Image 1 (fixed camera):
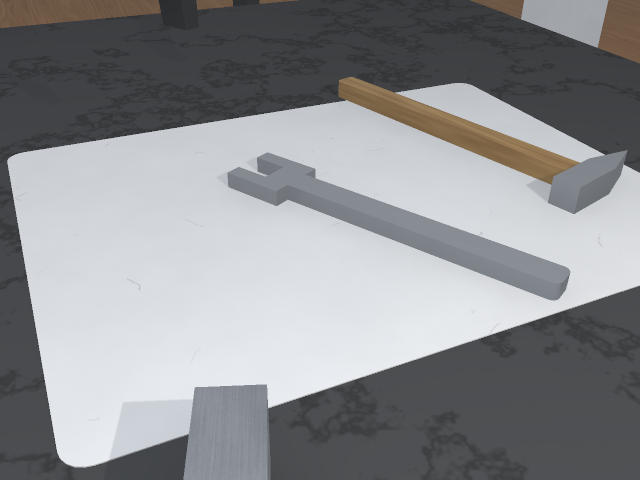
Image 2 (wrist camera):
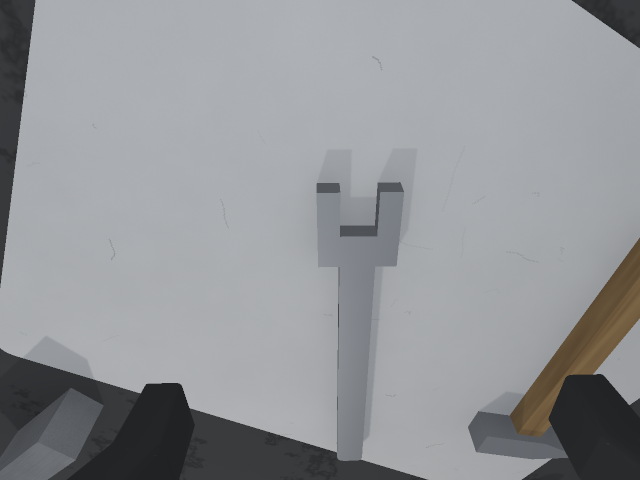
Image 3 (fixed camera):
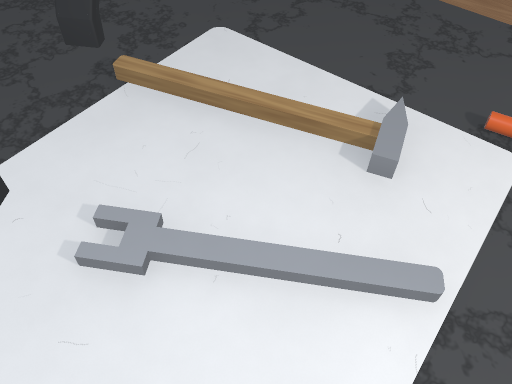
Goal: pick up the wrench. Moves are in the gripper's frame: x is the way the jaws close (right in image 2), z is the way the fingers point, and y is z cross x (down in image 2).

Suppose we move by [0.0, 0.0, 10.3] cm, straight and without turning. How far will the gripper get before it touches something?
All the way

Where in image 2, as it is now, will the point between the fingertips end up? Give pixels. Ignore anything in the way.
[349, 219]

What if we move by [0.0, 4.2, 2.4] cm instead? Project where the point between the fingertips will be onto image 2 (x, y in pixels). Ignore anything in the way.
[361, 418]

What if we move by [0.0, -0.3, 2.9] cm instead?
[362, 321]

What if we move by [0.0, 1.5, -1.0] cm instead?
[372, 468]
